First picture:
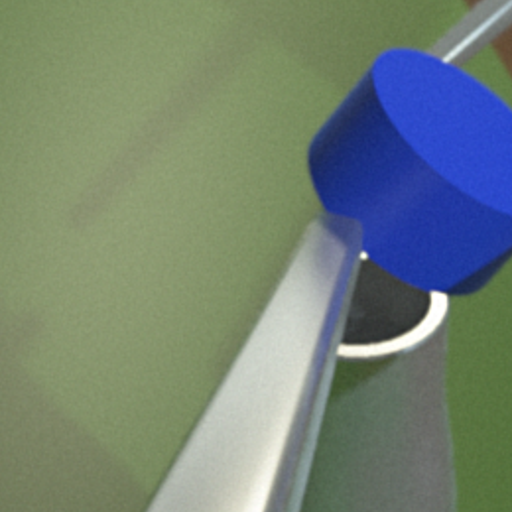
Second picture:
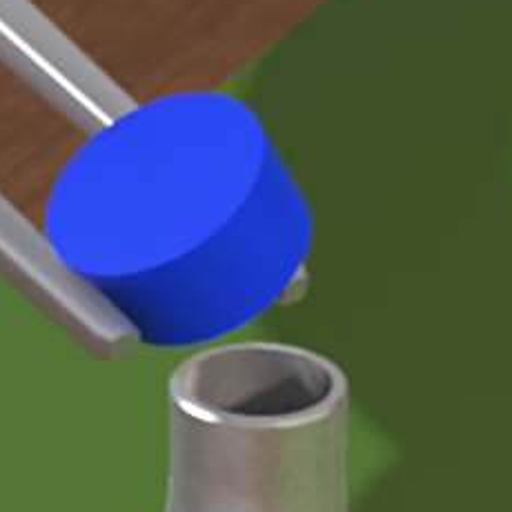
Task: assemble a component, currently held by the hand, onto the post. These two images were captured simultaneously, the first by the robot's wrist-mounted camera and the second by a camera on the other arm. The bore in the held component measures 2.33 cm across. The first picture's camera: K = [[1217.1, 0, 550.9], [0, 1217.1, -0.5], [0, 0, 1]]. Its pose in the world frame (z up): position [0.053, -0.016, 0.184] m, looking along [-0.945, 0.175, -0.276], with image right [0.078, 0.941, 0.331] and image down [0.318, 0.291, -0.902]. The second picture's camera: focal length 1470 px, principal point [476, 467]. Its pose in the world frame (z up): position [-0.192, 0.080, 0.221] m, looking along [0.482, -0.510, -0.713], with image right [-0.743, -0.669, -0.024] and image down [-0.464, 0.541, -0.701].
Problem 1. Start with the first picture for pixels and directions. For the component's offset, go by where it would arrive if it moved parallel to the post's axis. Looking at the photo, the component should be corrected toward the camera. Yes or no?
No
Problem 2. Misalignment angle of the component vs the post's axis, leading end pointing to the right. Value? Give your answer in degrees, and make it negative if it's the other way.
-34.1
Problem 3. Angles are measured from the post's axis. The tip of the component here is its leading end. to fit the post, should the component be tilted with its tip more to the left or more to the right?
right
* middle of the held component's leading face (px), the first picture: [401, 208]
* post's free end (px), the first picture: [361, 299]
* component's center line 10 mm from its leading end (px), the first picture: [453, 148]
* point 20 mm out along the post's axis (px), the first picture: [363, 160]
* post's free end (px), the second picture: [259, 381]
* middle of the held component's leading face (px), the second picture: [206, 256]
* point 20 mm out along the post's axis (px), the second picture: [262, 228]
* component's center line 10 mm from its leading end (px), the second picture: [166, 199]
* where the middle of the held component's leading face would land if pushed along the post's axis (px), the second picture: [207, 379]
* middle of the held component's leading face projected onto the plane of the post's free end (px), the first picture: [397, 322]
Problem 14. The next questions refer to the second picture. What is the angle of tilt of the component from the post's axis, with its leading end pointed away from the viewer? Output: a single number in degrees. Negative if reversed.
23.2
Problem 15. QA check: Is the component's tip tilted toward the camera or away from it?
The tip is tilted 23.2° away from the camera.
